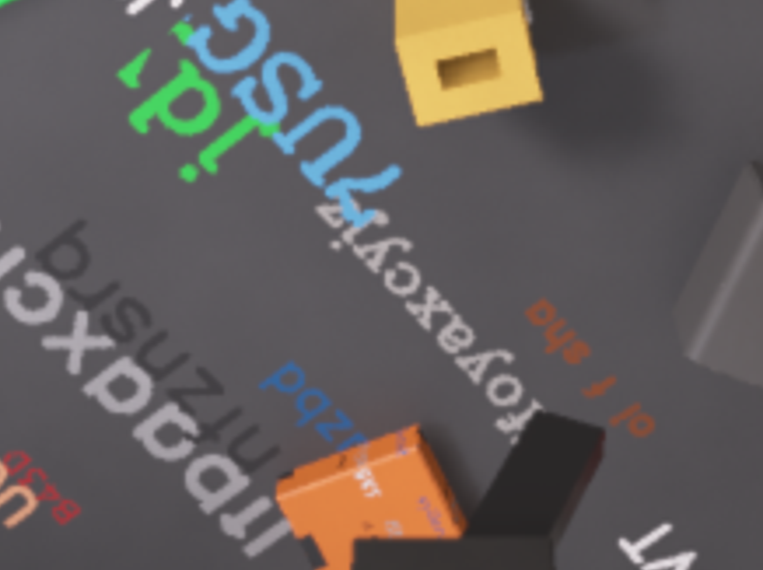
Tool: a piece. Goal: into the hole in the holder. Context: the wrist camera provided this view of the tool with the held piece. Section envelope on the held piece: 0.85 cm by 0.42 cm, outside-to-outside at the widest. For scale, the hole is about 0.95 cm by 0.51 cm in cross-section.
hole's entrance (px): (468, 69)
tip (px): (569, 431)
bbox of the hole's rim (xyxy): [434, 47, 502, 90]
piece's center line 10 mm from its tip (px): (538, 488)
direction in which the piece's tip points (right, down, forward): [0.42, -0.43, 0.80]
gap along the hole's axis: 70.0 mm
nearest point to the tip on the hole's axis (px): (491, 325)
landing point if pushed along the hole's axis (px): (527, 154)
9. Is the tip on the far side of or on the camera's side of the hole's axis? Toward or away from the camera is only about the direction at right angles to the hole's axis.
far side
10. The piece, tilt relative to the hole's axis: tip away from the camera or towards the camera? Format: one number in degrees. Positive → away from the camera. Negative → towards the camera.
-2
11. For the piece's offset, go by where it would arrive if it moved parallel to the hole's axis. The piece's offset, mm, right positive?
7.3 mm
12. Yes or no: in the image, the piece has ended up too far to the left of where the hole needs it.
No
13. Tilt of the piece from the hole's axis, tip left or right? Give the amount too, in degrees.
26° right
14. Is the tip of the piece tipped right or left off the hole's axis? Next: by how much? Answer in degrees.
26° right
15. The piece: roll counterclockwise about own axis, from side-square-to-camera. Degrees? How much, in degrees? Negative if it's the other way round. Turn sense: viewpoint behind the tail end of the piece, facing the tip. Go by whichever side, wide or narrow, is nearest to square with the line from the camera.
20
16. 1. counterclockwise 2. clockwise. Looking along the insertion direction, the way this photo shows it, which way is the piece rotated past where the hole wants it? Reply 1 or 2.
2
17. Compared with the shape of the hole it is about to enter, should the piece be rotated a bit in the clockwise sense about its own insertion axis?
No
